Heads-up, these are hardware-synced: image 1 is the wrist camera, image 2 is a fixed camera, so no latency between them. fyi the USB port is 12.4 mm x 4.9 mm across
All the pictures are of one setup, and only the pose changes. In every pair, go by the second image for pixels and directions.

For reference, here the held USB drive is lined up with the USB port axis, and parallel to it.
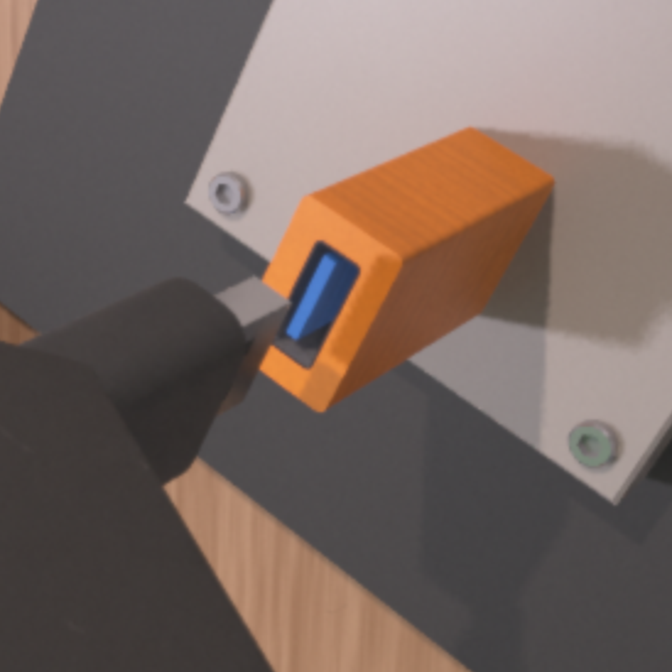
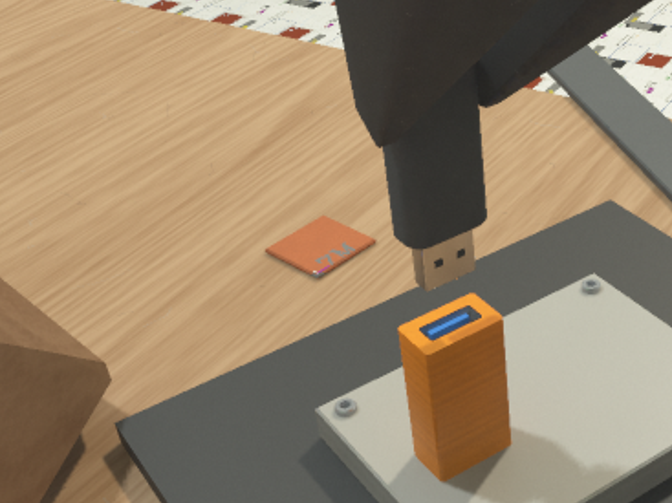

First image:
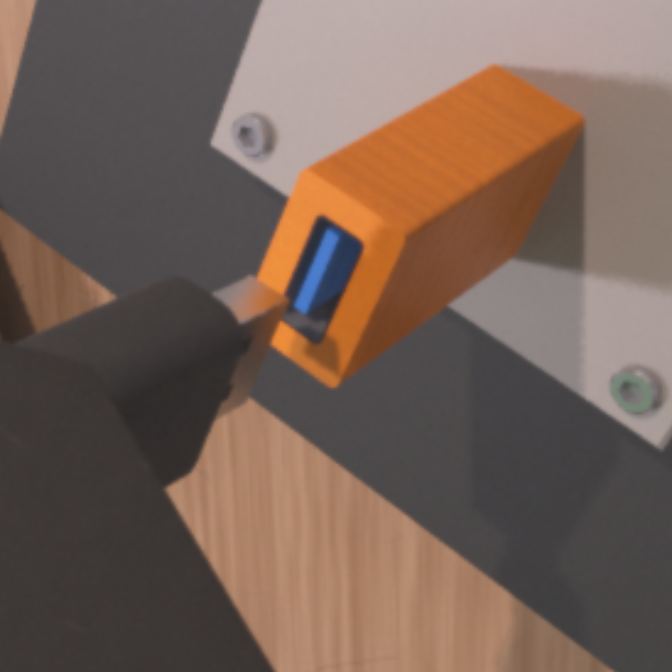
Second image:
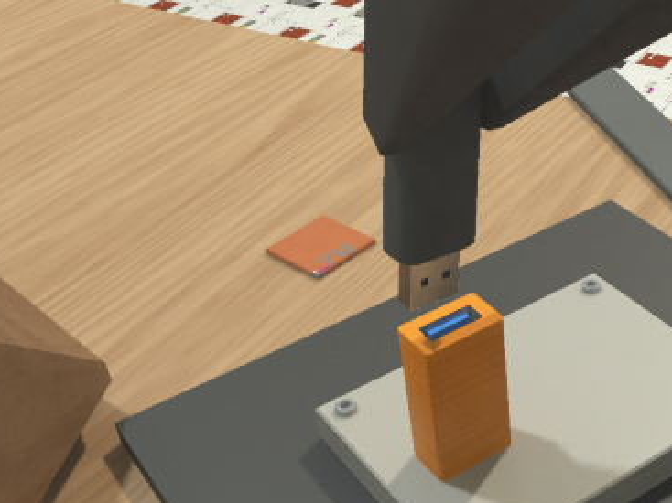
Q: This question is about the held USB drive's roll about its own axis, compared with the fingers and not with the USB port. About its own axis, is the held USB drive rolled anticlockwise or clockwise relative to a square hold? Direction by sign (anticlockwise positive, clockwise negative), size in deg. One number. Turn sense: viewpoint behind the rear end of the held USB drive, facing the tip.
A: +3

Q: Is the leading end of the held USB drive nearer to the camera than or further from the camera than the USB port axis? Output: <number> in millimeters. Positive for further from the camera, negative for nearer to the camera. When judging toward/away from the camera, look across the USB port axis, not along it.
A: -1.2

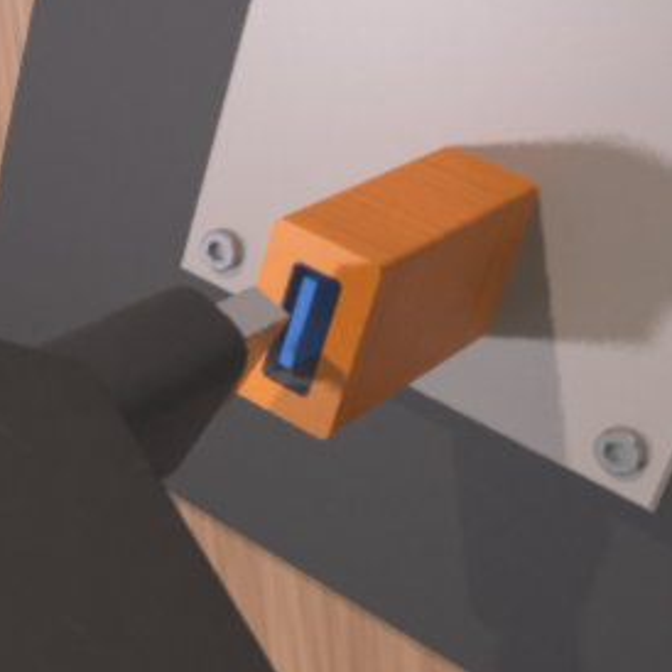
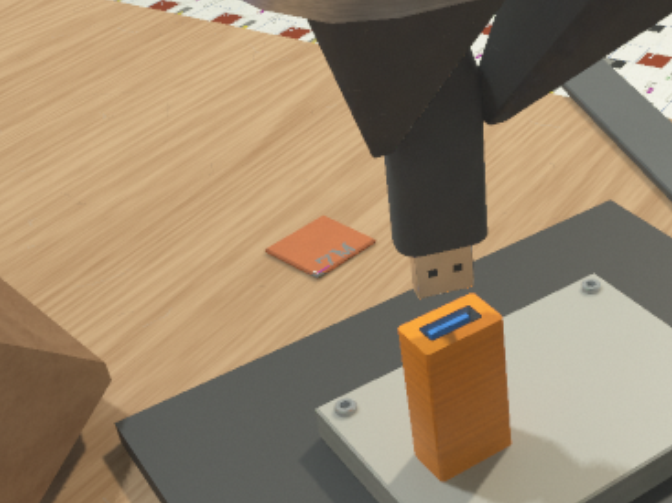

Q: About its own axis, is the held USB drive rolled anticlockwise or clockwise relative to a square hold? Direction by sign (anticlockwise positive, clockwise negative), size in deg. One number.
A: -7

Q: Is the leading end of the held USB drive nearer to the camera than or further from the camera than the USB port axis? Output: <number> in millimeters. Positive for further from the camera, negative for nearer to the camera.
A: +1.4

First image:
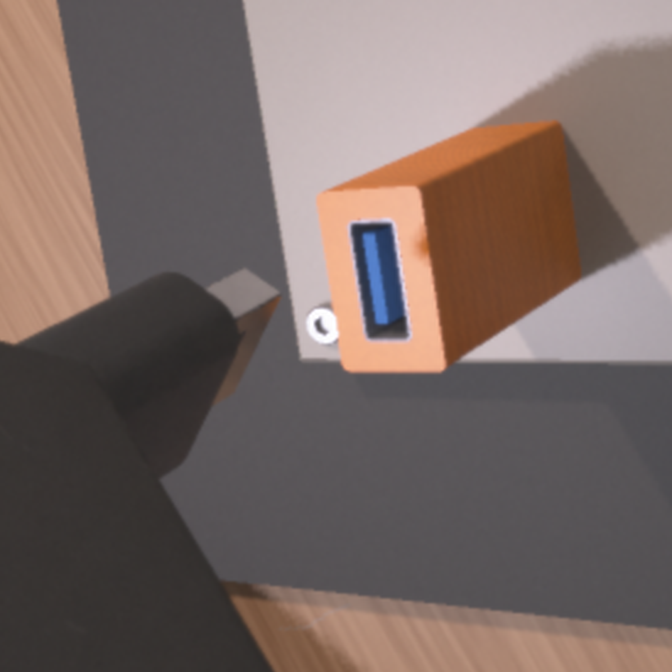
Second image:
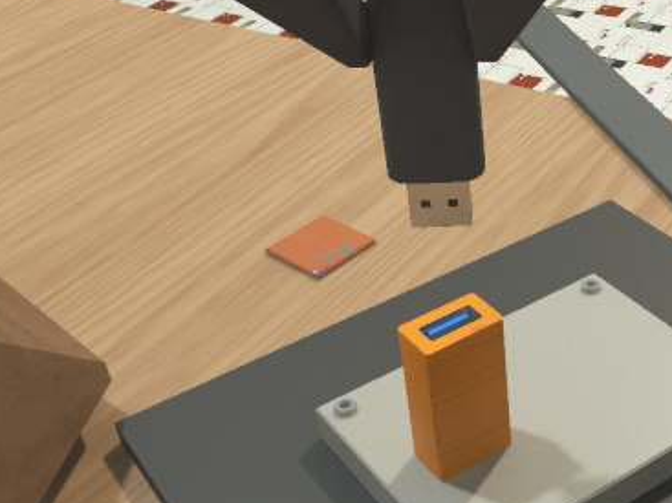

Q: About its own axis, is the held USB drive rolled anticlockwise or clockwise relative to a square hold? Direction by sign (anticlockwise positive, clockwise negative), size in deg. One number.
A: 0

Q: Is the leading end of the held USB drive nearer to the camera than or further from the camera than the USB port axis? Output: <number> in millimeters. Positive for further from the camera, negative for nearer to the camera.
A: +2.2

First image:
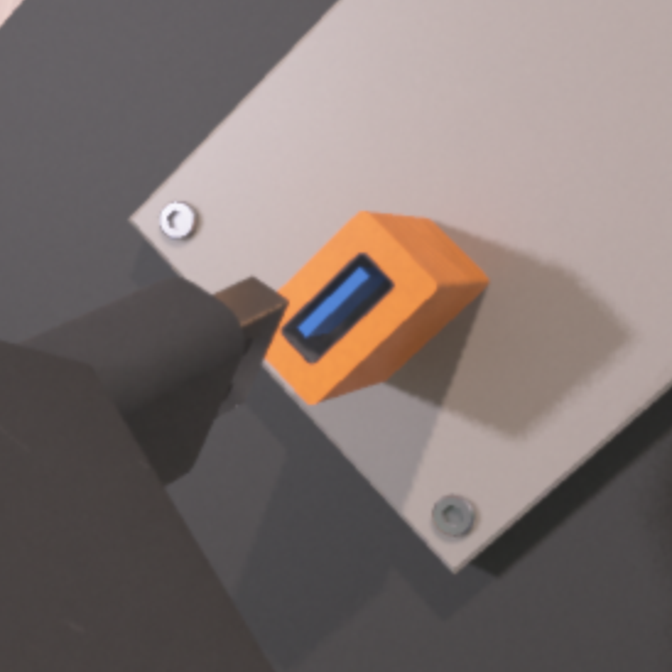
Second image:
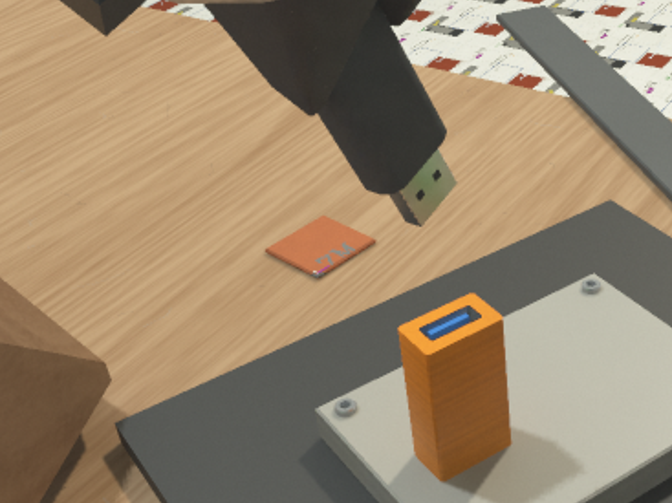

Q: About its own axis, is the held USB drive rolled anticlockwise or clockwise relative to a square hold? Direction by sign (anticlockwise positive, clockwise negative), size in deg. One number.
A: +2

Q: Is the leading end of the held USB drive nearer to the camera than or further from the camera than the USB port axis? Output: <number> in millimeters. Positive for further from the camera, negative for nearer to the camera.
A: -1.7
